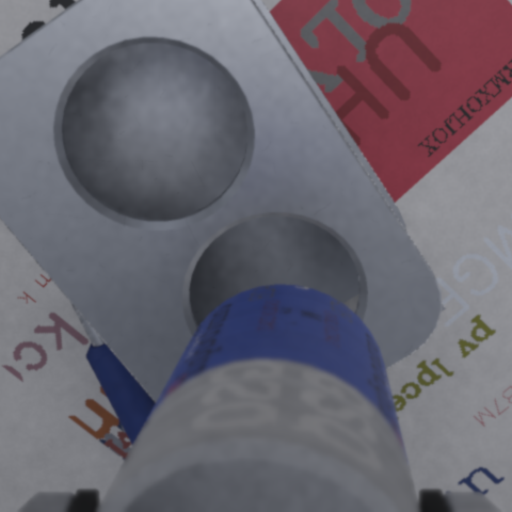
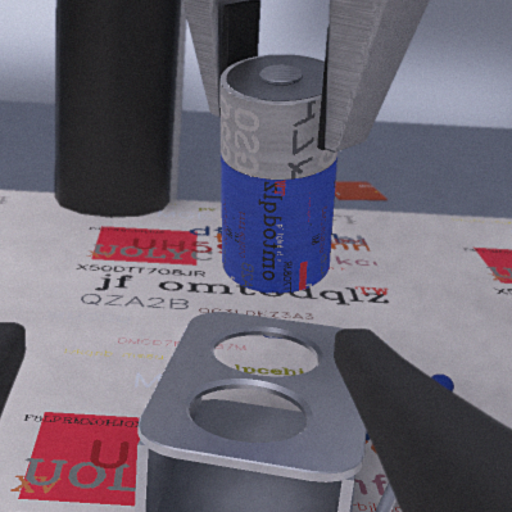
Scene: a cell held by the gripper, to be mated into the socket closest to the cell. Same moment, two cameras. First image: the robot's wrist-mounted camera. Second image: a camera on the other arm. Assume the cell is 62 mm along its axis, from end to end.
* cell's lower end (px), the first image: [283, 384]
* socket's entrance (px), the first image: [275, 299]
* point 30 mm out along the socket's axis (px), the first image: [285, 383]
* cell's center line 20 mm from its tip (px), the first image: [276, 434]
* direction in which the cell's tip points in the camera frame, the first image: [0.07, -0.11, 0.99]
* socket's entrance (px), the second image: [266, 350]
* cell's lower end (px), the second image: [275, 262]
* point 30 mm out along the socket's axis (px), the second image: [274, 262]
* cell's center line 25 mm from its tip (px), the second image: [277, 192]
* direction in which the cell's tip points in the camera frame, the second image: [0.05, 0.80, 0.59]
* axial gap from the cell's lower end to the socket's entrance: 30.2 mm
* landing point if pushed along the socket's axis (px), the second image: [266, 350]
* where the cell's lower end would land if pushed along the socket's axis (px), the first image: [273, 299]

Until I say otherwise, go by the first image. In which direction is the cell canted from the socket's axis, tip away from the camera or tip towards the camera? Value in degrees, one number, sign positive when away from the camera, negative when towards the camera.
13.8

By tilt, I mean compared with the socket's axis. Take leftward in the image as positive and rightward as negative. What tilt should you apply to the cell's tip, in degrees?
4.7°

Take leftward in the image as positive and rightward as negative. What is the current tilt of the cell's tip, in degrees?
-4.7°
